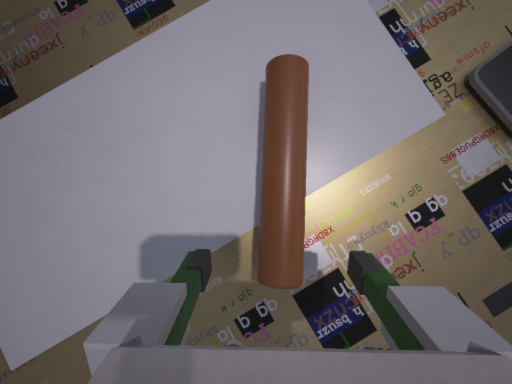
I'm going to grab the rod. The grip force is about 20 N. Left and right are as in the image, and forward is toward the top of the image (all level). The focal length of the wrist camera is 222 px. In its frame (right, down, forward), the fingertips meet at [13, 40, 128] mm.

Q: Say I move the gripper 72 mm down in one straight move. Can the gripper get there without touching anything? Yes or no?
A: No

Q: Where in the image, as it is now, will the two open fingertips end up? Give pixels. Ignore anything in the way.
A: [229, 242] and [316, 243]

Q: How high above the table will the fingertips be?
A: -8 mm
